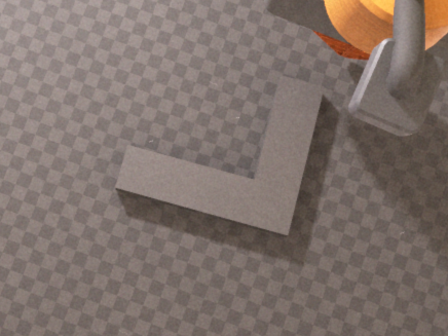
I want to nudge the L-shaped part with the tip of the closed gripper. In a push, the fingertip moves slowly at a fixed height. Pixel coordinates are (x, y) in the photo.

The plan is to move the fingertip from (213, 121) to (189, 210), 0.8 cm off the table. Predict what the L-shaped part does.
It slides, and turns counterclockwise by about 20° (seen from above).
